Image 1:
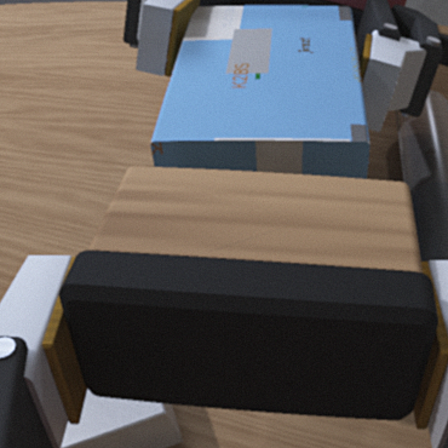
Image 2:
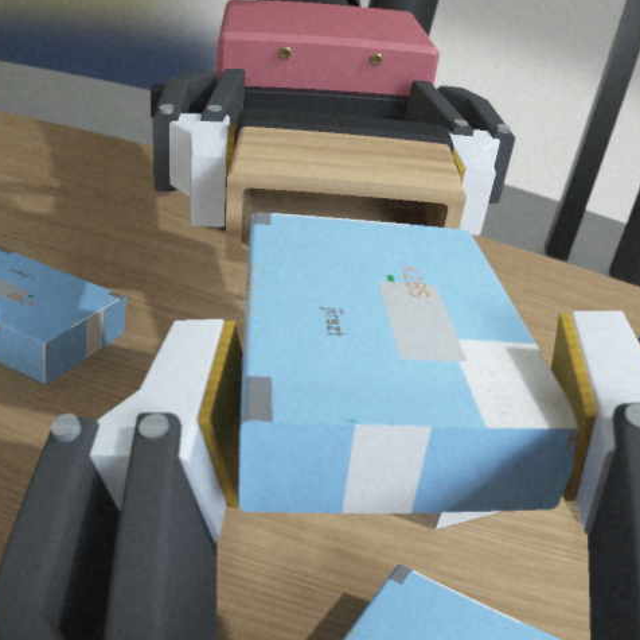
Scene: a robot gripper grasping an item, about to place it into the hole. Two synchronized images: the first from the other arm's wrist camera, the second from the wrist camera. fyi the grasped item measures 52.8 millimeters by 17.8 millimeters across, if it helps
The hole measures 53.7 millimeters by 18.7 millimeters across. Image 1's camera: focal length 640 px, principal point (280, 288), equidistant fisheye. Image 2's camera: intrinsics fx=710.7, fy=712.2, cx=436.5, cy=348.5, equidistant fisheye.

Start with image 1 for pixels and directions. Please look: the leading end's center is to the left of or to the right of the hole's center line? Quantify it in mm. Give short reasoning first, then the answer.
Leading end at (260, 169), hole at (265, 223)
Gap along the axis ≈ 18.2 mm
Pushed straight in, it lands at (252, 211)
Its miss has a component of 15.1 px to the left
Scale that way ≈ 4.47 px/mm
Offset = 15.1 / 4.47 = 3.4 mm
Final answer: Left, 3.4 mm

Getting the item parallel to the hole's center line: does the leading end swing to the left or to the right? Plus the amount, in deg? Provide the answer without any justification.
Left, 4°

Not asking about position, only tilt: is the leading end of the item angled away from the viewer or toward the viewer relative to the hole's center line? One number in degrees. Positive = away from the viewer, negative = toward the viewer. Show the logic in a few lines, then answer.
Leading end at (260, 169)
50 mm back along its center line: (268, 66)
If it were straight, that would be at (276, 87)
The difference has a component of 19.7 px toward the viewer
At about 2.93 px/mm, that's 19.7 / 2.93 = 6.7 mm
Its tail end leans asin(6.7 / 50) = 8° that way, so its leading end points away from the viewer
Final answer: 8

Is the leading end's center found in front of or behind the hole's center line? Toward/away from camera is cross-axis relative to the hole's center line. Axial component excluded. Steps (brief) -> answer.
Image 1: leading end at (260, 169), hole at (265, 223)
Image 2: leading end at (359, 254), hole at (343, 226)
Let g be the gap along the axis, d the offset away from image 1's camera, and s the offset to the right in image 1
s ≈ -3.4 mm
In image 1 it looks 13.1 mm out along the axis: 0.59 g - 0.81 d - 0.02 s = 13.1
In image 2 it looks 7.1 mm out along the axis: 0.51 g + 0.86 d - 0.01 s = 7.1
Solving: g = 18.4 mm, d = -2.7 mm
Final answer: In front

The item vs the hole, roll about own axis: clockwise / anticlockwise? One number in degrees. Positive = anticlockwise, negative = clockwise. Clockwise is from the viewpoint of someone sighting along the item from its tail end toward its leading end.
-2

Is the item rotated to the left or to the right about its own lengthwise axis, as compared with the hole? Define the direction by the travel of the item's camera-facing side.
Left

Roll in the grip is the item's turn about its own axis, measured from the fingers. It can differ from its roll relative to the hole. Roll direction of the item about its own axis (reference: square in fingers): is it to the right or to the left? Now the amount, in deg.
Left, 11°
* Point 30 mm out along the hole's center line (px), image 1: (275, 157)
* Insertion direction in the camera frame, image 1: [-0.07, 0.66, -0.74]
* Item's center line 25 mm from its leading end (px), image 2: (372, 305)
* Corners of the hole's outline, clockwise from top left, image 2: (243, 187), (449, 204), (436, 262), (240, 249)
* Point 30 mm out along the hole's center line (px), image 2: (346, 293)
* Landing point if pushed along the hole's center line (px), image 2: (356, 216)

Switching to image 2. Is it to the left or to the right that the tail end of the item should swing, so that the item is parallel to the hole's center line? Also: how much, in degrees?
Left, 4°

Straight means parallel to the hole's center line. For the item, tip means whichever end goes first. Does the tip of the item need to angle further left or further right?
Further right

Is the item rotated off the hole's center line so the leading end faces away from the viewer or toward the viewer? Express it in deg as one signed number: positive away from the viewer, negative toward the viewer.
8

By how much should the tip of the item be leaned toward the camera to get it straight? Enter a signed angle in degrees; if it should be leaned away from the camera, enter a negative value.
8°

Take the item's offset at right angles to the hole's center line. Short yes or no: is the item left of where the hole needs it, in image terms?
No
